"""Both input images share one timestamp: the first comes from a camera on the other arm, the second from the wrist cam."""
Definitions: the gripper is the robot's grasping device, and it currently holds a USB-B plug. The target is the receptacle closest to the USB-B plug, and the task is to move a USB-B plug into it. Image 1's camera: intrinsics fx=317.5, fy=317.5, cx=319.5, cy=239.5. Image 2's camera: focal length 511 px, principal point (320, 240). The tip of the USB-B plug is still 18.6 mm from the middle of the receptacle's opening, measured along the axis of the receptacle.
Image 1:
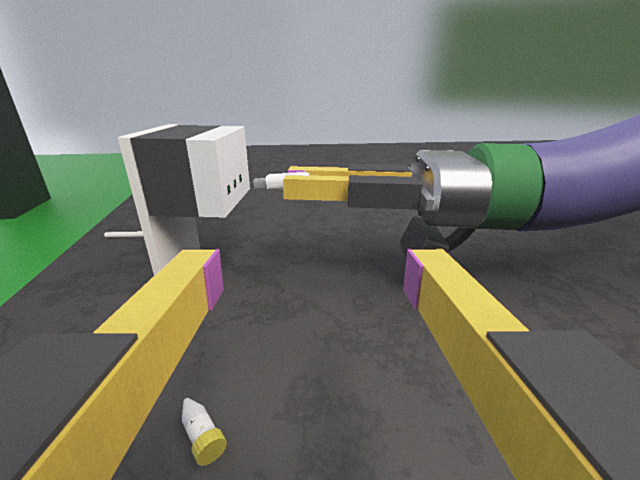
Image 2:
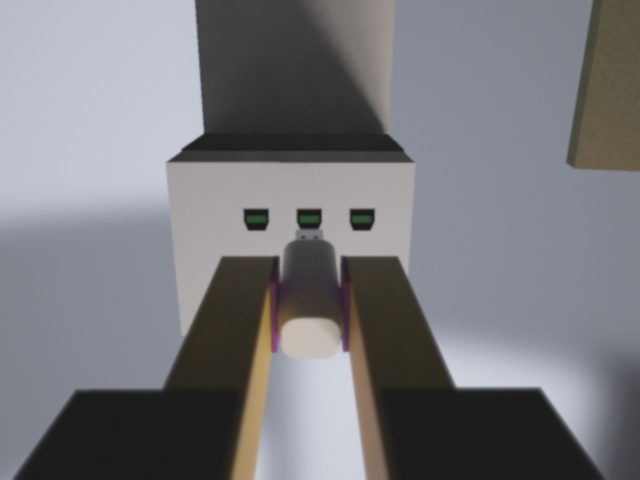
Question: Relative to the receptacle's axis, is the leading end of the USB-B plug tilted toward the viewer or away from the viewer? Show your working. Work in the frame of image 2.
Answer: If it were straight, the USB-B plug would be seen about 19° from end-on
It's seen about 25° from end-on
Its back end leans 25 - 19 = 6° away from the viewer, so its leading end points toward the viewer
Final answer: Toward
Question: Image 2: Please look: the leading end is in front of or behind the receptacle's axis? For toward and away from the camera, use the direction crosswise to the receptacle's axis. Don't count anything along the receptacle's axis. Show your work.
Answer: Image 2: leading end at (309, 240), receptacle at (309, 219)
Image 1: leading end at (254, 183), receptacle at (234, 183)
Let g be the gap along the axis, d the offset away from image 2's camera, and s the offset to the right in image 2
s ≈ 0.0 mm
In image 2 it looks 6.1 mm out along the axis: 0.29 g + 0.96 d = 6.1
In image 1 it looks 17.6 mm out along the axis: 0.95 g - 0.09 d - 0.3 s = 17.6
Solving: g = 18.6 mm, d = 0.7 mm
Final answer: Behind
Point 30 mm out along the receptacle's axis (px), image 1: (267, 184)
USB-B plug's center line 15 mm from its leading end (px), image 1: (271, 182)
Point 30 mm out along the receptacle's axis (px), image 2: (309, 251)
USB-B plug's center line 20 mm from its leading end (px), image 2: (309, 272)
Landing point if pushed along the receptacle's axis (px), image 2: (309, 221)
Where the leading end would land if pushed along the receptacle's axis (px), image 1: (234, 182)
